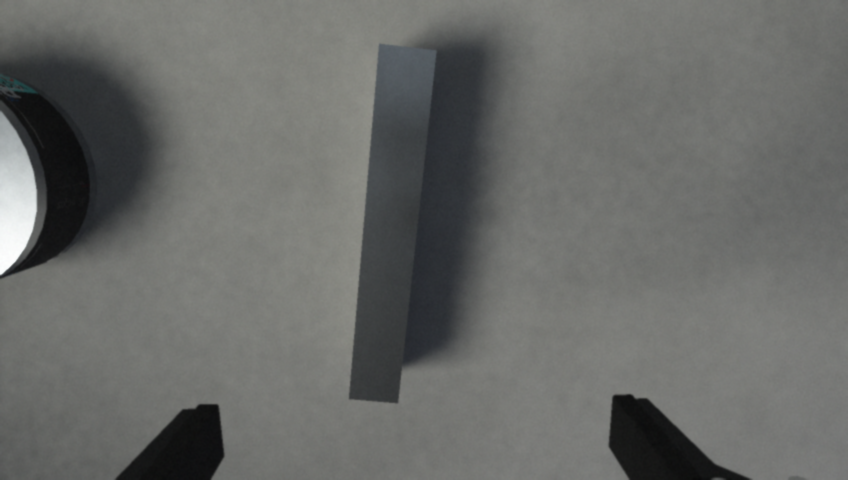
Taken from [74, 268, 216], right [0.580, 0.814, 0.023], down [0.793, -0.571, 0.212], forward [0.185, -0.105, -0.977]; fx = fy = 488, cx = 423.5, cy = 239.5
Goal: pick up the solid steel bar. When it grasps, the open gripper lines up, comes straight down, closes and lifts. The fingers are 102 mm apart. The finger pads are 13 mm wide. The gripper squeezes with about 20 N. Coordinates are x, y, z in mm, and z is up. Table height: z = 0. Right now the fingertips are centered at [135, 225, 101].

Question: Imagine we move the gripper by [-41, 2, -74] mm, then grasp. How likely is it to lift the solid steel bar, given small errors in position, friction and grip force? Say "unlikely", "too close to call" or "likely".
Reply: too close to call

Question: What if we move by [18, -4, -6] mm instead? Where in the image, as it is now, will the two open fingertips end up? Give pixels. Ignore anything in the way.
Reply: [263, 469] and [621, 460]

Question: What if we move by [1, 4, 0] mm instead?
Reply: [234, 424] and [622, 415]

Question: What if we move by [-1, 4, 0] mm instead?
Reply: [229, 419] and [618, 410]

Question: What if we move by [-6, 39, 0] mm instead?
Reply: [326, 329] and [728, 321]
